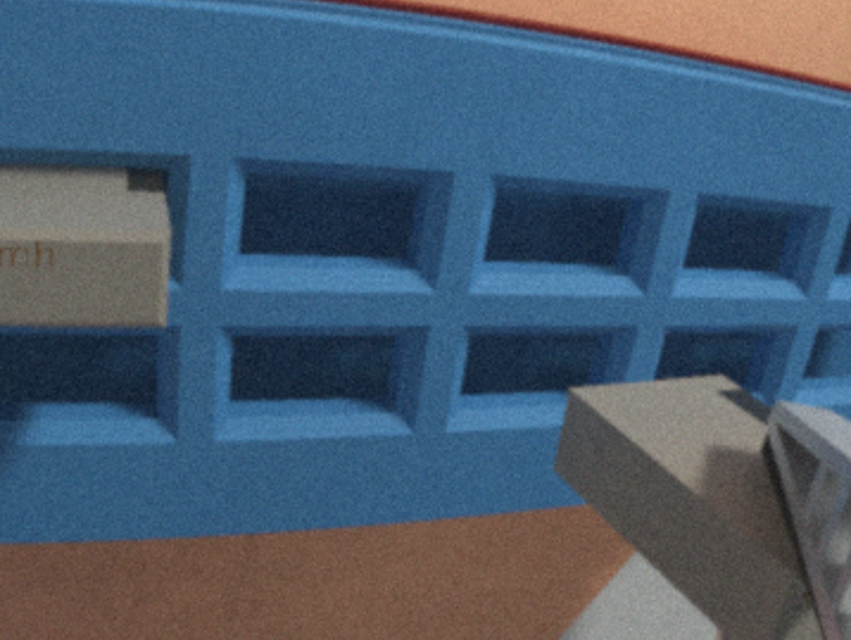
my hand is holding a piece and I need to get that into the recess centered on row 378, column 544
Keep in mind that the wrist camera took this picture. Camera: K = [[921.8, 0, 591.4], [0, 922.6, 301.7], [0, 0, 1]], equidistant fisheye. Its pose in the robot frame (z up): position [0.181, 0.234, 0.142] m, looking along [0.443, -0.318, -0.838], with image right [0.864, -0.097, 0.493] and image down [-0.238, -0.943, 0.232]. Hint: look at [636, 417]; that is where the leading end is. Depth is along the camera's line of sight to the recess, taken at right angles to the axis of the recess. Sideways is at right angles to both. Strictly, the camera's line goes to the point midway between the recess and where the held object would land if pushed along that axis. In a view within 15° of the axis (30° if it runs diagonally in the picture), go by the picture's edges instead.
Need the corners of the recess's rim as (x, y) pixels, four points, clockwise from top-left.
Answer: [475, 341], [622, 339], [605, 410], [462, 417]

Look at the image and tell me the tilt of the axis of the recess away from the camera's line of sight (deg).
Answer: 38 deg

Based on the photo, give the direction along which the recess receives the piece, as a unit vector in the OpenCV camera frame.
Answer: [-0.47, -0.39, 0.80]

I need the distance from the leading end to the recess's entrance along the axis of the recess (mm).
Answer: 23.7 mm

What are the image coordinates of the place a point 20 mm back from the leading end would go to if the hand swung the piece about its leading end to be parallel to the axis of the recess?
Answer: [756, 531]

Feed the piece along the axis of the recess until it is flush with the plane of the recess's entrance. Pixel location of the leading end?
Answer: [536, 320]

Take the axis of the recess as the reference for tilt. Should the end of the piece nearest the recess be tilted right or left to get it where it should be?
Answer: right

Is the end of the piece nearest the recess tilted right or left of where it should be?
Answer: left

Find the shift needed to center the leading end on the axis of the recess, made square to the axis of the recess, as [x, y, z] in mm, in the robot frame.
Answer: [0.7, -8.1, -1.3]

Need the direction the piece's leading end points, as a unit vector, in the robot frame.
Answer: [-0.03, 0.15, -0.99]

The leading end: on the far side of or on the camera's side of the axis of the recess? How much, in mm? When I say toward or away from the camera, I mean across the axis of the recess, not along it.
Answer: Camera's side, 7.1 mm

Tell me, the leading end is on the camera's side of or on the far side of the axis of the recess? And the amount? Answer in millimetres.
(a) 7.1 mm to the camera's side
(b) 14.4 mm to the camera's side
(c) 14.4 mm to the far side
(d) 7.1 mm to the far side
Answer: a

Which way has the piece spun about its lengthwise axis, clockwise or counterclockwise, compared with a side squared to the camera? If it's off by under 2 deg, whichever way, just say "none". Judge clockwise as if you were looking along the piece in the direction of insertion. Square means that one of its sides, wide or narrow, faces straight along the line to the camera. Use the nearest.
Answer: Counterclockwise
